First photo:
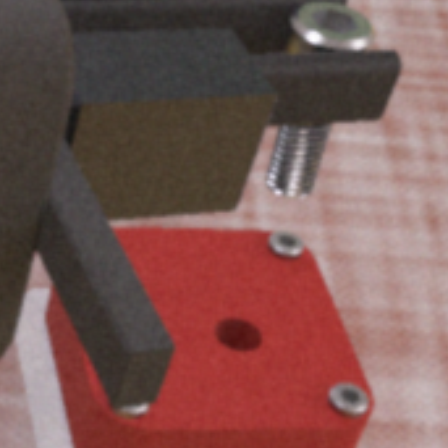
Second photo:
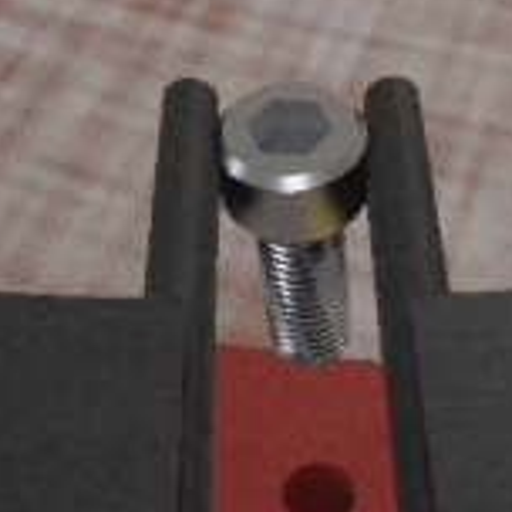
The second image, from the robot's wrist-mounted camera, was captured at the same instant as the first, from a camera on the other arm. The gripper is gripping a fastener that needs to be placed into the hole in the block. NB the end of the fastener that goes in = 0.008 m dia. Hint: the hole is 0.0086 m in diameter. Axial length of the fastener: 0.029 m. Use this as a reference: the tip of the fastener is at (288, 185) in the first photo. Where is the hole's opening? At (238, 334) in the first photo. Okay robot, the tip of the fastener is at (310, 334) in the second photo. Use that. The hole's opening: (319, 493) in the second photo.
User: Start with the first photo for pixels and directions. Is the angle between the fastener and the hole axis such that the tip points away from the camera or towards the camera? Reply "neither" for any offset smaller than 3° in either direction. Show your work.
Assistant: If it were straight, the fastener would be seen about 56° from end-on
It's seen about 56° from end-on
Its tail end leans 56 - 56 = 0°
=> neither
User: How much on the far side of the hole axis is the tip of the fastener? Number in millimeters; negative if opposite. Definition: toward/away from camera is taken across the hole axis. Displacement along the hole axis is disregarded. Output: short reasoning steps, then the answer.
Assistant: The first photo: tip at (288, 185), hole at (238, 334)
The second photo: tip at (310, 334), hole at (319, 493)
Let g be the gap along the axis, d the offset away from the first photo's camera, and s the offset to the right in the first photo
s ≈ 0.0 mm
In the first photo it looks 24.7 mm out along the axis: 0.77 g + 0.64 d = 24.7
In the second photo it looks 0.1 mm across the axis (right is positive): -0.79 d + 0.61 s = 0.1
Solving: g = 32.2 mm, d = -0.1 mm
=> -0.1
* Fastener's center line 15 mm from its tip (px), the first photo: (311, 104)
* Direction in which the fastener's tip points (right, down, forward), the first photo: [-0.13, 0.72, 0.68]
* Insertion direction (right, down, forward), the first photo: [-0.16, 0.70, 0.69]
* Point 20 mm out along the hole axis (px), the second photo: (313, 402)
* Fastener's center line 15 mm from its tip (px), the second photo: (300, 237)
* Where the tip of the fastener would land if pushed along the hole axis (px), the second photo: (320, 493)
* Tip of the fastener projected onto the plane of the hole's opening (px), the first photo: (238, 334)
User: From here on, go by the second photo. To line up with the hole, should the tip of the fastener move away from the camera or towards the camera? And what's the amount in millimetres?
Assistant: 0.0 mm
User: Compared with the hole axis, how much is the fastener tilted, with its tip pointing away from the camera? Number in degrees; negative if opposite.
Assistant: 1
